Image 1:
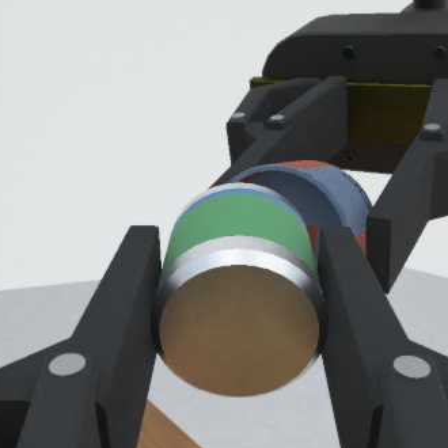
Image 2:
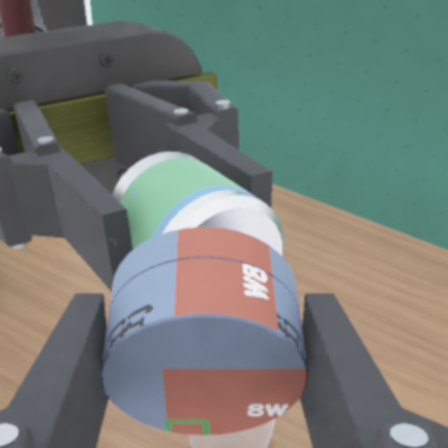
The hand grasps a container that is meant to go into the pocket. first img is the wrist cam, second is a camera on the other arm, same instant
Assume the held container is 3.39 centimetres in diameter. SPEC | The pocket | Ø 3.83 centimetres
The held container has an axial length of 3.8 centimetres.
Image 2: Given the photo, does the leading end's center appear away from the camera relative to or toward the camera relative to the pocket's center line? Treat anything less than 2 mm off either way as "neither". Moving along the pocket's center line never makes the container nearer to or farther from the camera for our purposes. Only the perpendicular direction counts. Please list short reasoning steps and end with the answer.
Image 2: leading end at (228, 268), pocket at (204, 296)
Image 1: leading end at (239, 245), pocket at (273, 246)
Let g be the gap along the axis, d the offset away from image 2's camera, and s the offset to the right in image 2
s ≈ 5.7 mm
In image 2 it looks 6.6 mm out along the axis: 0.72 g - 0.69 d + 0.02 s = 6.6
In image 1 it looks 7.7 mm out along the axis: 0.44 g + 0.47 d + 0.77 s = 7.7
Solving: g = 8.3 mm, d = -0.7 mm
Final answer: neither
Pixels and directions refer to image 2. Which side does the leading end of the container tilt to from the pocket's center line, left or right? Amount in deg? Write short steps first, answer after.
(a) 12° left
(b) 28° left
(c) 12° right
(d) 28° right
Leading end at (228, 268)
30 mm back along its center line: (174, 221)
If it were straight, that would be at (225, 190)
The difference has a component of 51.9 px left
At about 3.71 px/mm, that's 51.9 / 3.71 = 14.0 mm
Its back end leans asin(14.0 / 30) = 28° that way, so its leading end points right
Final answer: d
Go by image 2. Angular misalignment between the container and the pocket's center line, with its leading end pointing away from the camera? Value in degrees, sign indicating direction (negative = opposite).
-14
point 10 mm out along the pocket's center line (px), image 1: (256, 253)
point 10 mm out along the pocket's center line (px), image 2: (204, 266)
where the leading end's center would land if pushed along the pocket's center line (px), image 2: (229, 294)
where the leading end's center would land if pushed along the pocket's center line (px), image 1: (254, 239)
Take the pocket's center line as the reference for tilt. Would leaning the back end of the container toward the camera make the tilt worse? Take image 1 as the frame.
Yes
